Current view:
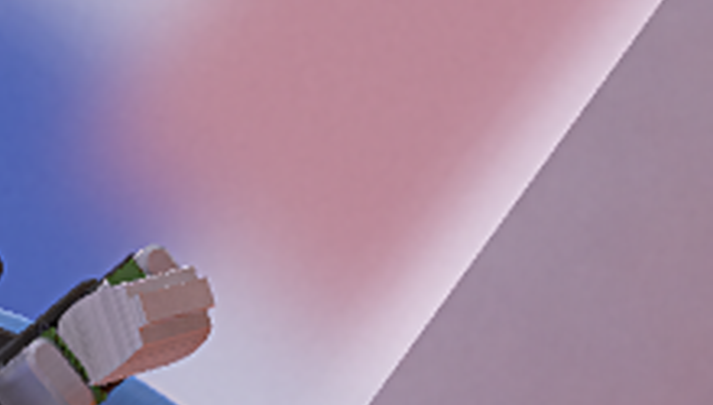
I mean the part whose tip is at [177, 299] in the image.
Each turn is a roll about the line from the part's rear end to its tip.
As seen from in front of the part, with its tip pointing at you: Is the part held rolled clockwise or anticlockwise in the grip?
clockwise
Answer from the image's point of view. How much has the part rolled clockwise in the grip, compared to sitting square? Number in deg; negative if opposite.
+23
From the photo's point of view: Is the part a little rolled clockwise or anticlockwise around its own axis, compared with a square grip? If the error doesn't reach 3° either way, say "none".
clockwise
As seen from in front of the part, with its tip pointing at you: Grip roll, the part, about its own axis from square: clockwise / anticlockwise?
clockwise
